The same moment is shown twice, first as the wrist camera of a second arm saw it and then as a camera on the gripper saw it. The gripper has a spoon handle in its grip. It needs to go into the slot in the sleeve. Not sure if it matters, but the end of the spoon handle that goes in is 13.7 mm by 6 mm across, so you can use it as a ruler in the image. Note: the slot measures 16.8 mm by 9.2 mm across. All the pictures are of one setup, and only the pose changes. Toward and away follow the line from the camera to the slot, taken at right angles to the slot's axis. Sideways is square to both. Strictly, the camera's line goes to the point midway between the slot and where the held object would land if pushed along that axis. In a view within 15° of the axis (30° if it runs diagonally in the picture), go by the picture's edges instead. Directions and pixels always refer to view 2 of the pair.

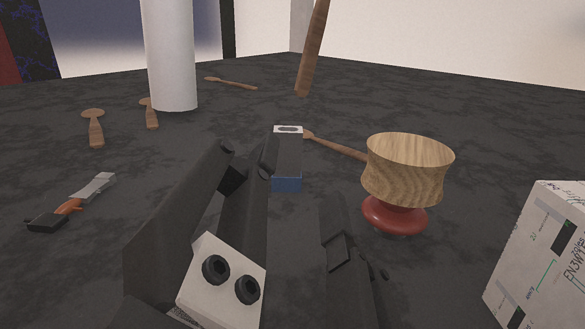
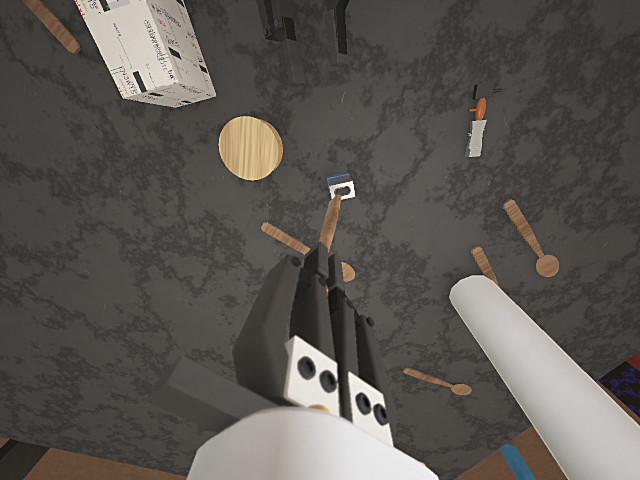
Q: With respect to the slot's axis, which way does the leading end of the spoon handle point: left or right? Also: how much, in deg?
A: right, 9.3°
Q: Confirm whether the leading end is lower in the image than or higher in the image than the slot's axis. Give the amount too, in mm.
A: lower, 0.5 mm
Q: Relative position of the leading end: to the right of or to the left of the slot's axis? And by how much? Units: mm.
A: left, 8.4 mm
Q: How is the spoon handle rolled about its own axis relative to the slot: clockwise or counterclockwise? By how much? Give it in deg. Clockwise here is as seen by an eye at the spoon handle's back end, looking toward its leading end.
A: counterclockwise, 39.7°
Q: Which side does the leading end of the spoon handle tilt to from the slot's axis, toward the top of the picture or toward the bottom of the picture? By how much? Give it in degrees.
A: up, 11.4°
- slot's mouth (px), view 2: (342, 191)

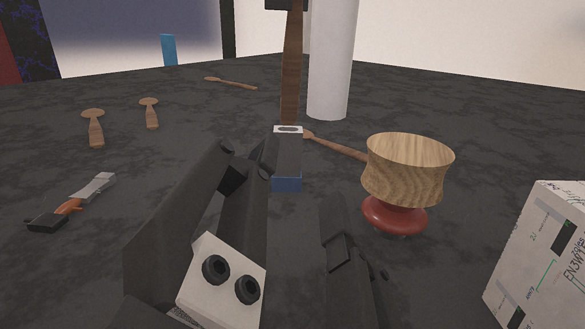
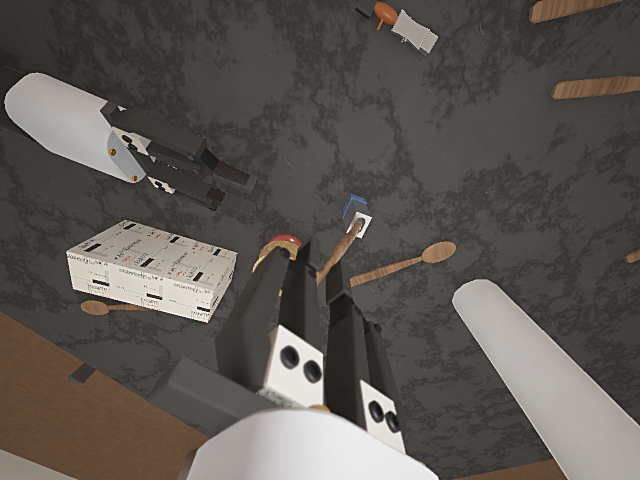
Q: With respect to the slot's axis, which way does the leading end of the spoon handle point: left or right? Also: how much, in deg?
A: right, 16.3°
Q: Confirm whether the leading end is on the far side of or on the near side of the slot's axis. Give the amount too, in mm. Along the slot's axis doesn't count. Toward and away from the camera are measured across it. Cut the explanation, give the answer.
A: near side, 1.1 mm
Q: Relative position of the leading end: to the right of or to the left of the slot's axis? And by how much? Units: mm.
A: left, 1.4 mm
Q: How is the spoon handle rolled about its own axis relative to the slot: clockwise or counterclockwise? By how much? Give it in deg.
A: counterclockwise, 2.0°
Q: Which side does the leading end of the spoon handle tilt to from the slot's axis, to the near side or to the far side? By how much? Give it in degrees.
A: far side, 13.2°
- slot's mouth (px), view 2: (359, 225)

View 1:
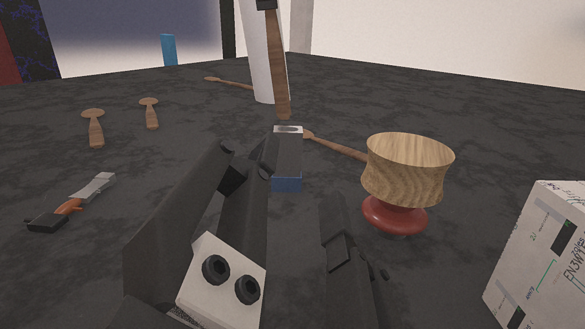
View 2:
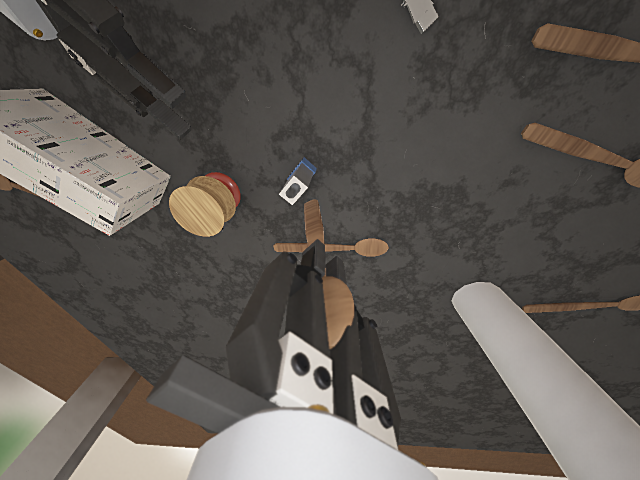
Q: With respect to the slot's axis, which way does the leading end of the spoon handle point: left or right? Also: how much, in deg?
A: left, 9.1°
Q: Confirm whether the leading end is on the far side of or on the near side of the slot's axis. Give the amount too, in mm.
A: far side, 2.4 mm
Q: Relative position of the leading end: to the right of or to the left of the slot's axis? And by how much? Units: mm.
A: right, 18.5 mm
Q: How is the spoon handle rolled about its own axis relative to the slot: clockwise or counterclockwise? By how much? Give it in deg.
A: clockwise, 27.0°
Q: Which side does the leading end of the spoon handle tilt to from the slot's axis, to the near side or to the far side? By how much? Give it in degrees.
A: far side, 6.6°
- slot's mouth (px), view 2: (293, 191)

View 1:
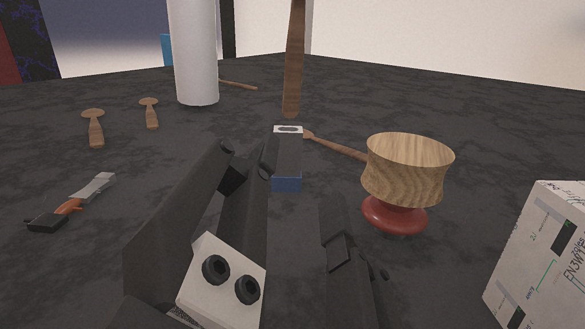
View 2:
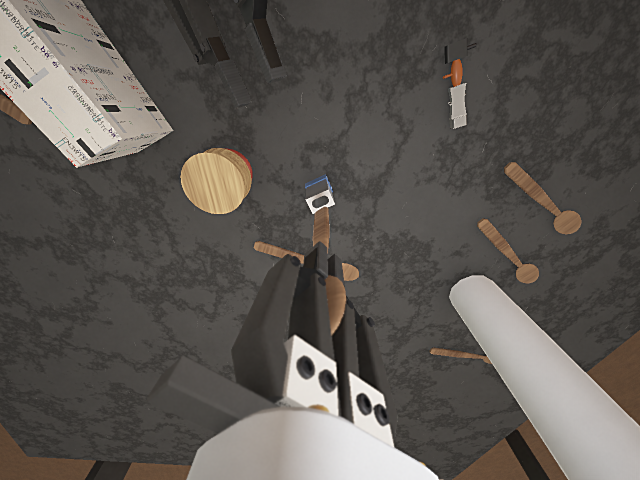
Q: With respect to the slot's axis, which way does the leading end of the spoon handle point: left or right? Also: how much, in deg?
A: right, 2.6°
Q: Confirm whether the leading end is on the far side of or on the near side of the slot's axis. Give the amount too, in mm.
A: far side, 5.1 mm
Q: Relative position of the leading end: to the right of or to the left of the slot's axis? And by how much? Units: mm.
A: right, 0.4 mm
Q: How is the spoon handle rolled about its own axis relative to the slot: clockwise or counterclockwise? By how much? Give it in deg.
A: counterclockwise, 9.4°
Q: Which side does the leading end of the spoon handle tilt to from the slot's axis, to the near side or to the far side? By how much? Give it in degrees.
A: far side, 1.3°
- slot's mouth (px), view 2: (320, 202)

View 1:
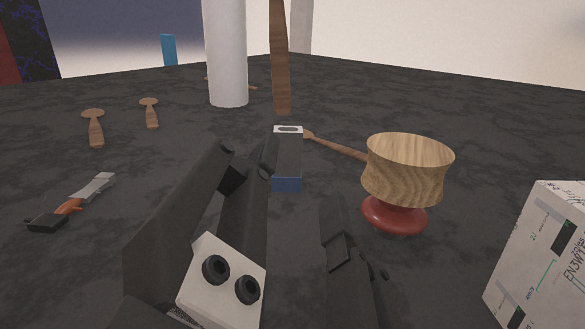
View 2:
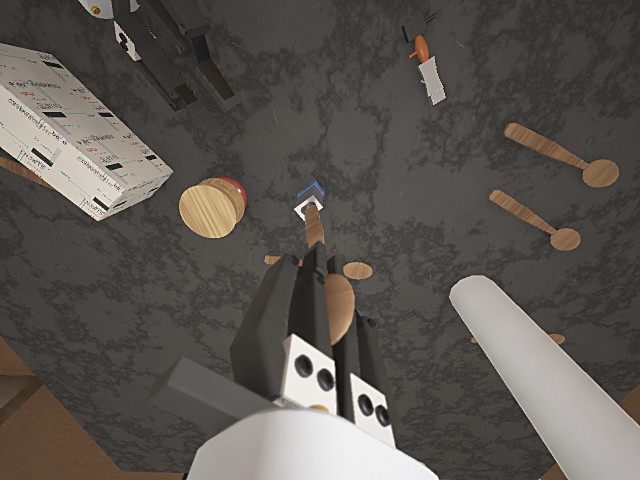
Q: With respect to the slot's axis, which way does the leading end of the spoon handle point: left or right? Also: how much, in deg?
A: left, 6.2°
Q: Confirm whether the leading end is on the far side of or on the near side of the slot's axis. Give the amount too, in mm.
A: near side, 4.2 mm
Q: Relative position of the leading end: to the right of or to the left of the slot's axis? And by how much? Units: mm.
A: right, 1.9 mm
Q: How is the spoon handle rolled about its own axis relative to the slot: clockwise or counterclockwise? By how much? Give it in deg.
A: clockwise, 1.9°
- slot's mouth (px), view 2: (308, 208)
